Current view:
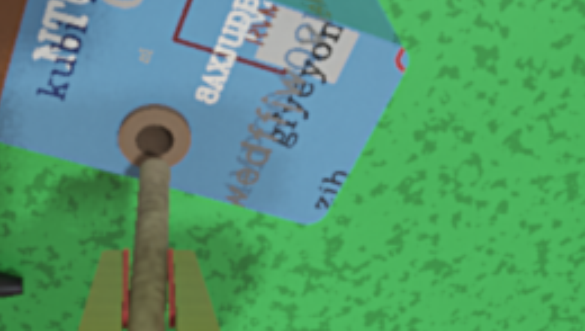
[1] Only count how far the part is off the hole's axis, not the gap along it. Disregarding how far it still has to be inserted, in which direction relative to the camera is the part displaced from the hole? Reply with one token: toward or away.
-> away
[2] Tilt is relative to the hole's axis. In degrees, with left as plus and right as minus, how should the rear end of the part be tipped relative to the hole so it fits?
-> -2°
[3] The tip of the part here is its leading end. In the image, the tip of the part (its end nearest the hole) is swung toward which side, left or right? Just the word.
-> right
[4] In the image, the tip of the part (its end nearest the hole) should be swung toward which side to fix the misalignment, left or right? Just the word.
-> left
